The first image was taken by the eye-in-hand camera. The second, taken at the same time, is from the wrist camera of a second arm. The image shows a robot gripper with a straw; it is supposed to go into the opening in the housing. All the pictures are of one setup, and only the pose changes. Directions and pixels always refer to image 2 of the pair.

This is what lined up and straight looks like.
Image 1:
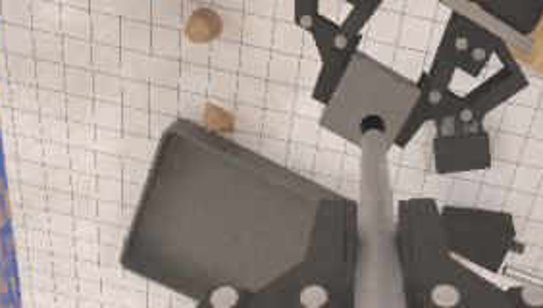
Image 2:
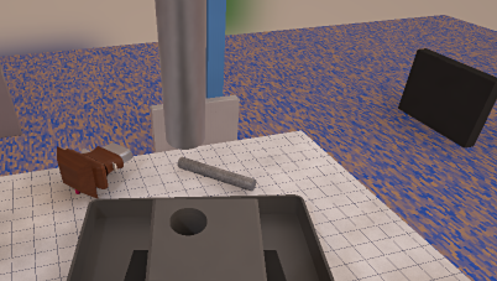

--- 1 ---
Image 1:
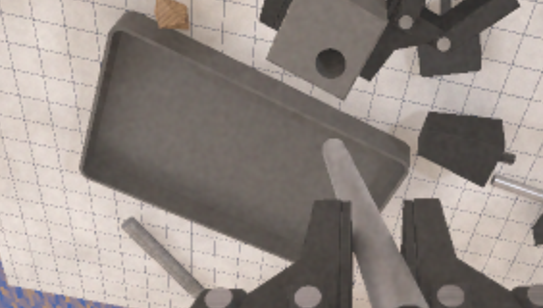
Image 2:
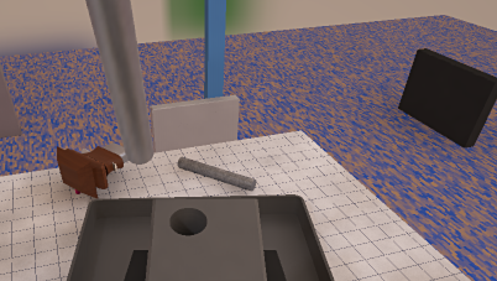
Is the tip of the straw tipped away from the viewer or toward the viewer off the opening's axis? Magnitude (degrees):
16° away

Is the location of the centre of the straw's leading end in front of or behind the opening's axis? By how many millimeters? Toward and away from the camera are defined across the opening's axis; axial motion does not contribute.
28 mm behind

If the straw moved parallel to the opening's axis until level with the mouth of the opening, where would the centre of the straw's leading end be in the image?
(140, 158)

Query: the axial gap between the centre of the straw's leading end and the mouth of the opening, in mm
2

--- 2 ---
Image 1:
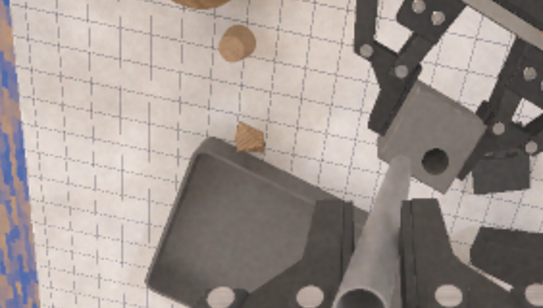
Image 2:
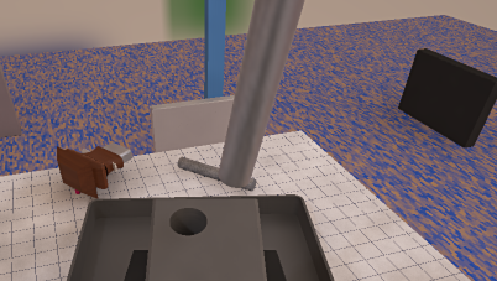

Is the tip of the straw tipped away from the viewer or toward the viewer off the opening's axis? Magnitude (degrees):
2° away

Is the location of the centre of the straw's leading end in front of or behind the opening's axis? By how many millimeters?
6 mm behind

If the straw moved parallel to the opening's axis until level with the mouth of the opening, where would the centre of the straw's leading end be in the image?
(231, 205)

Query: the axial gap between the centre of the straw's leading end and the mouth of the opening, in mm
10

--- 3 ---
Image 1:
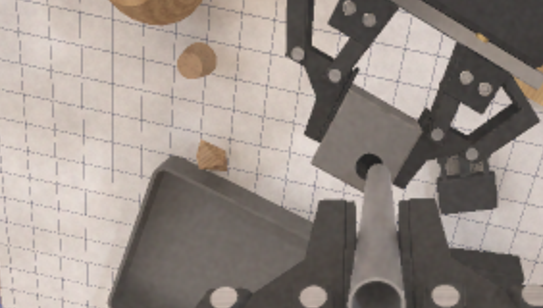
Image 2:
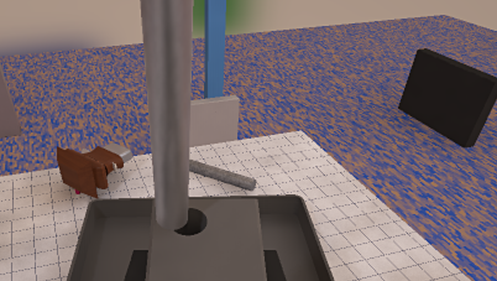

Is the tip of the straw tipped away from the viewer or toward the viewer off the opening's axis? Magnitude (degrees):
3° away

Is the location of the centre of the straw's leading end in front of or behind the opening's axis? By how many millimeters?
1 mm behind

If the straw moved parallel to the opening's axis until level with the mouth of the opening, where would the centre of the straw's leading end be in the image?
(172, 218)

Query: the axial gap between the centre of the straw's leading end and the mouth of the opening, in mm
0

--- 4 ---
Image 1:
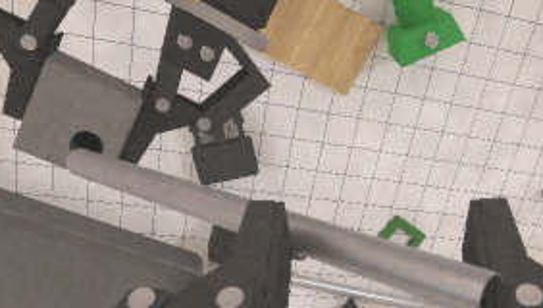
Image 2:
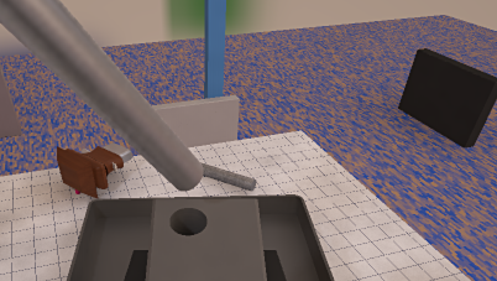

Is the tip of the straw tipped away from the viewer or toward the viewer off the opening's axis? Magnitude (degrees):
15° away

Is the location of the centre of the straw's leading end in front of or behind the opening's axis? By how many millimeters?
2 mm behind

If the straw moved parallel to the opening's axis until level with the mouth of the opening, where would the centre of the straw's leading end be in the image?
(189, 215)

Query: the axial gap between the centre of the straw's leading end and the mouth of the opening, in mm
13

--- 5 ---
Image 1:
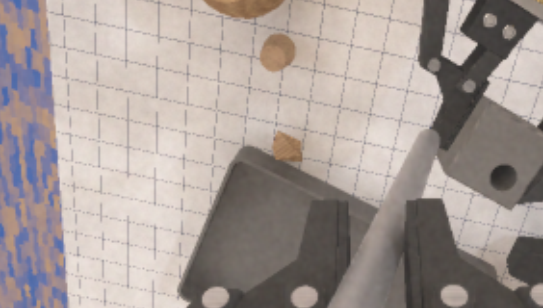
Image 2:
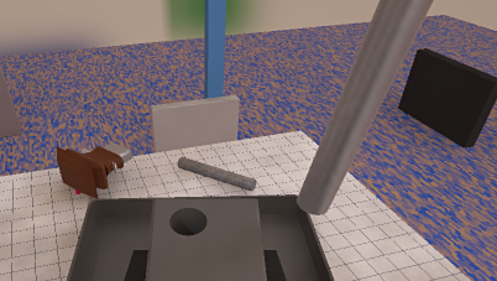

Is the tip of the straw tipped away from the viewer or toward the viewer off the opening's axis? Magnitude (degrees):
7° toward

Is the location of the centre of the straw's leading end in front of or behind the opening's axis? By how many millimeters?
6 mm behind

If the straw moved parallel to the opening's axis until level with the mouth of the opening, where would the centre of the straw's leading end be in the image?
(308, 218)

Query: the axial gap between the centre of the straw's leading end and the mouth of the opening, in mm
5
